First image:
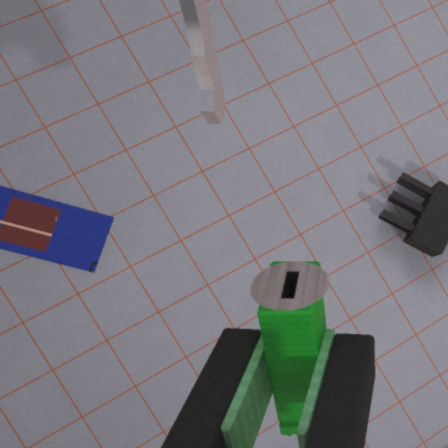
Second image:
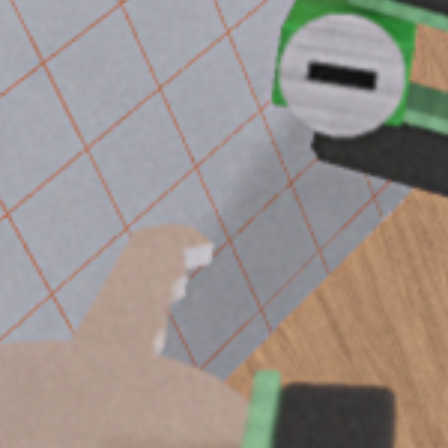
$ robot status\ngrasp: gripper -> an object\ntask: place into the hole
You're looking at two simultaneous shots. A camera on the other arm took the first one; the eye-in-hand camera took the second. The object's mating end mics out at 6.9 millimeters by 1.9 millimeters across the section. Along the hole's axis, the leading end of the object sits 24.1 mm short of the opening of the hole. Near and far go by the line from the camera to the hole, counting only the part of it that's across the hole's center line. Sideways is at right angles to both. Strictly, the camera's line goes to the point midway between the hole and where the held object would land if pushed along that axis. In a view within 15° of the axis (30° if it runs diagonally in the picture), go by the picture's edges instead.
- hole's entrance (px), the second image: [342, 75]
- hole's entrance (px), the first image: [290, 284]
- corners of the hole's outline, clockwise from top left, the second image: [308, 60], [378, 71], [375, 91], [306, 80]
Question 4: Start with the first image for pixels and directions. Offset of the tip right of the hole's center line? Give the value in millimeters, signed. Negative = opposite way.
-7.0
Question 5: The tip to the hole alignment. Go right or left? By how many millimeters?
right, 7.0 mm
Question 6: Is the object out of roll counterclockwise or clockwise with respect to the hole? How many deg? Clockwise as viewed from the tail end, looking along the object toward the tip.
0 deg
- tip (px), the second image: [179, 234]
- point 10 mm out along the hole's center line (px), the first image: [283, 235]
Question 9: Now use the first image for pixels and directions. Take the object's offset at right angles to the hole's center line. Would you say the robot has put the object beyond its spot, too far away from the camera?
Yes
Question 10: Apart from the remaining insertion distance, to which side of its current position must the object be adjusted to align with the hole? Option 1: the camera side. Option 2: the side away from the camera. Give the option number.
1
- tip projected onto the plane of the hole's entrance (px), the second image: [219, 153]
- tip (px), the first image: [216, 121]
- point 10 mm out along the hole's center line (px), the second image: [334, 102]
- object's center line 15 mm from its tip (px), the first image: [195, 20]
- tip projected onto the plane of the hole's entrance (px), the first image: [241, 245]
